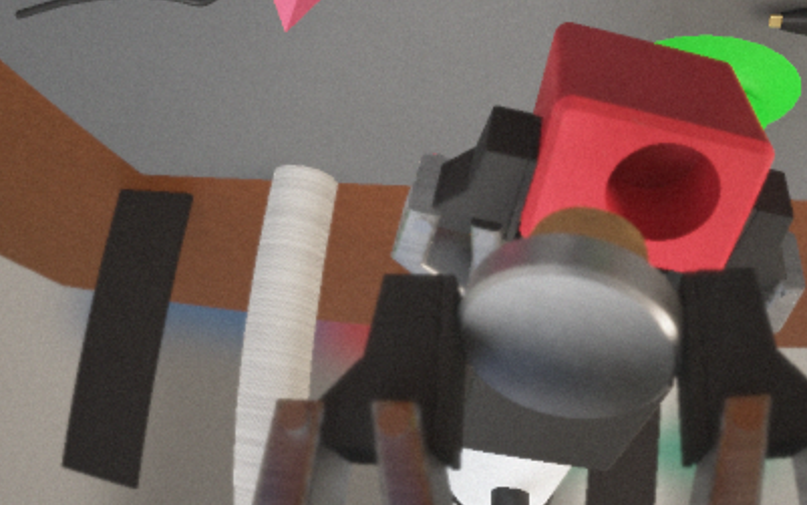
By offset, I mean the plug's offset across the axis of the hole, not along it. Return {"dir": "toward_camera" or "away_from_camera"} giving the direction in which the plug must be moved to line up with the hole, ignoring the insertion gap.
{"dir": "away_from_camera"}

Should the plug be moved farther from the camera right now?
Yes

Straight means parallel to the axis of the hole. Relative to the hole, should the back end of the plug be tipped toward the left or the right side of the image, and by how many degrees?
Toward the right side, 11 degrees

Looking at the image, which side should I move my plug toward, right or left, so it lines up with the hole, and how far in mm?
Right, 16 mm

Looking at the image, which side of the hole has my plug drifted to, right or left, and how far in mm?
Left, 16 mm

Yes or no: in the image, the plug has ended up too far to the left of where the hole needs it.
Yes

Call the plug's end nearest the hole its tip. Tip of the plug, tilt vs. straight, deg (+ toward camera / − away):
3°

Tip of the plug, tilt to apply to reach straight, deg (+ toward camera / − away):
-3°
